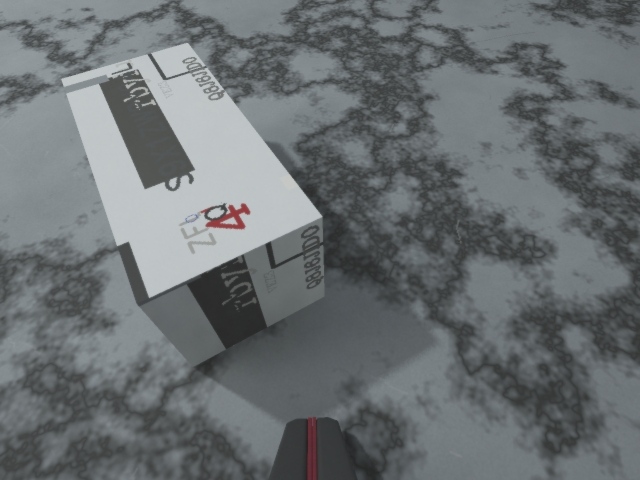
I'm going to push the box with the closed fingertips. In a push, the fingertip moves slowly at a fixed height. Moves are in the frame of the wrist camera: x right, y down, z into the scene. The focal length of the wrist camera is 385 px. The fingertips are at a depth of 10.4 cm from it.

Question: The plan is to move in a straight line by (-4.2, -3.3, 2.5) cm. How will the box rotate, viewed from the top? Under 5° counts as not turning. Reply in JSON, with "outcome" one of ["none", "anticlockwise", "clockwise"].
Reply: {"outcome": "clockwise"}
